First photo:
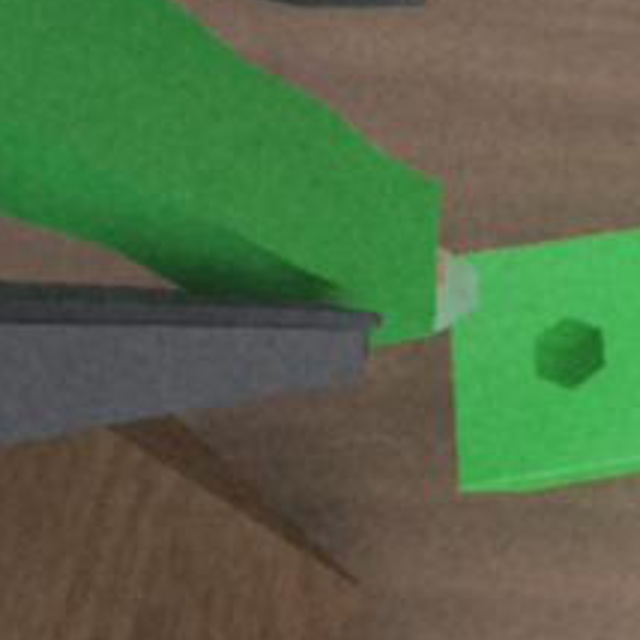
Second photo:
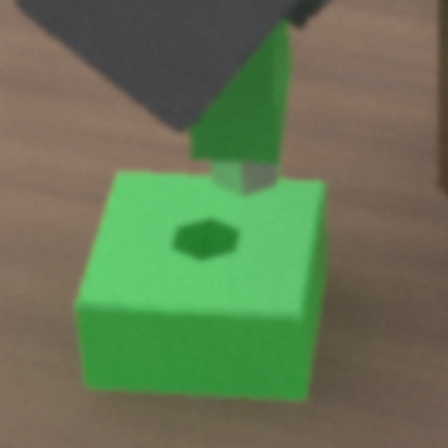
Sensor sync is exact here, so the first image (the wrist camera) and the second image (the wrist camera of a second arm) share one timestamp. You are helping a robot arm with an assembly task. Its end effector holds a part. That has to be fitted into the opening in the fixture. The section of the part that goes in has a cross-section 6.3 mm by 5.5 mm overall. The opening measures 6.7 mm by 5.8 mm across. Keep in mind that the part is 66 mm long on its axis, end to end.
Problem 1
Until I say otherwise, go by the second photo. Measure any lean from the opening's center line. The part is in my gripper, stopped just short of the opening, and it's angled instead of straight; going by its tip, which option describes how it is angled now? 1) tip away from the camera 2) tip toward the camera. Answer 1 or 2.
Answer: 1
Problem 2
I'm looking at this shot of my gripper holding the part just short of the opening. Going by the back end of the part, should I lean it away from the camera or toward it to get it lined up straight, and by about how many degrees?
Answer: Away from the camera, 10°
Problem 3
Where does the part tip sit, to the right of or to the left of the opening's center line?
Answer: right
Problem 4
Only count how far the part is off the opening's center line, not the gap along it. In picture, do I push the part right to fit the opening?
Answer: No
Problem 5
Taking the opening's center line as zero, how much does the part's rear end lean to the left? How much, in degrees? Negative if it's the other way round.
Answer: 1
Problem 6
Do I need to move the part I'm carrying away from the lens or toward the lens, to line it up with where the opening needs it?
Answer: I need to move it away from the lens.
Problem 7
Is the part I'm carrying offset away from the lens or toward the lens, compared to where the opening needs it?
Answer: It's offset toward the lens.
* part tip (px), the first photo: (442, 295)
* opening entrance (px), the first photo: (569, 353)
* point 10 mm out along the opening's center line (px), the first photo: (508, 338)
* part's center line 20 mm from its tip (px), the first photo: (261, 195)
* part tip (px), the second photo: (247, 172)
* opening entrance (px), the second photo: (206, 239)
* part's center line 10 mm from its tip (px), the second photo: (240, 81)
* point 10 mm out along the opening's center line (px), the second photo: (199, 144)
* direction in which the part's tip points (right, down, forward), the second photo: [-0.01, 0.62, 0.78]
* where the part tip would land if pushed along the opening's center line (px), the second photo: (251, 270)
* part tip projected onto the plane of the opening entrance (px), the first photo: (510, 313)
